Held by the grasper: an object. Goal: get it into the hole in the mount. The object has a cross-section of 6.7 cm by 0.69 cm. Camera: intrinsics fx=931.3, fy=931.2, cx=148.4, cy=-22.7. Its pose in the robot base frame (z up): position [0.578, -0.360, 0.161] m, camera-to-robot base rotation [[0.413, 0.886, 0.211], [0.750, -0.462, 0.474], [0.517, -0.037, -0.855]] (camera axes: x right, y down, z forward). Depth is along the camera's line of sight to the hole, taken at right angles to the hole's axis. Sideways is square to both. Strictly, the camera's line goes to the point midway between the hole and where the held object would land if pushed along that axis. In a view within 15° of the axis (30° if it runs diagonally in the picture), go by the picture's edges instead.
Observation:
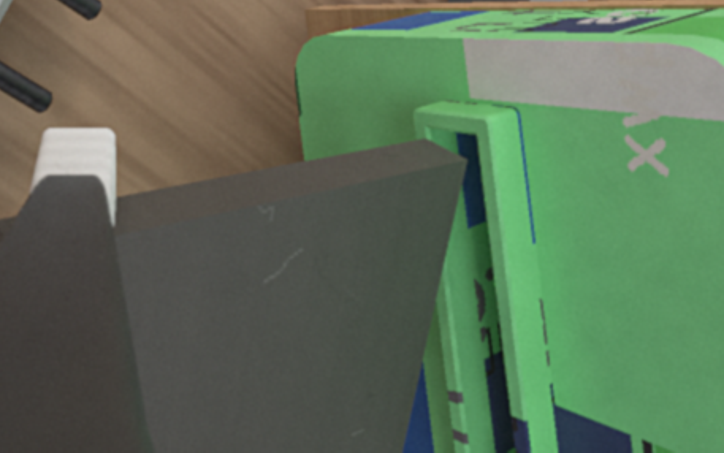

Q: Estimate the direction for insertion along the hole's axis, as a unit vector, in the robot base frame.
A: [0.34, 0.94, 0.00]
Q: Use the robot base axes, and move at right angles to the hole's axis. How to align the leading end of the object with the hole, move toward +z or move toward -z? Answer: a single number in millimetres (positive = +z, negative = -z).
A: 3.1
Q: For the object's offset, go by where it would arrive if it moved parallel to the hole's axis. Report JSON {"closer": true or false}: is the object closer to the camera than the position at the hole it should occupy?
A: {"closer": false}
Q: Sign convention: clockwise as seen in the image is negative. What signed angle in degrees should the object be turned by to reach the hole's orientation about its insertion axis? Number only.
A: 18
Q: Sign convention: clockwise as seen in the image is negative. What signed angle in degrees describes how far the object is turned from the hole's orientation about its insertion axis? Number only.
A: -18
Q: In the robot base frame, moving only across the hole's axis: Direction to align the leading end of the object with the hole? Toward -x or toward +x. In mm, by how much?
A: 3.0 mm +x
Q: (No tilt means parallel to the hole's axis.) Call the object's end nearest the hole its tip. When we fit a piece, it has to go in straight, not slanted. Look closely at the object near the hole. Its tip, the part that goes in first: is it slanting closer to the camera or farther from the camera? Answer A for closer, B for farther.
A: B
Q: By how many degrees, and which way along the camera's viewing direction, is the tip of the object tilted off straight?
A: 5° away from the camera
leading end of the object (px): (400, 365)
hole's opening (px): (479, 364)
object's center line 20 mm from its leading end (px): (293, 405)
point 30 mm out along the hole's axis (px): (325, 445)
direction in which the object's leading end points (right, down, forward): [0.84, -0.04, 0.54]
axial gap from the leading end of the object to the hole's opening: 12.3 mm
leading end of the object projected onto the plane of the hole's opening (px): (459, 336)
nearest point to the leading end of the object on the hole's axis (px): (420, 395)
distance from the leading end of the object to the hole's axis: 4.5 mm
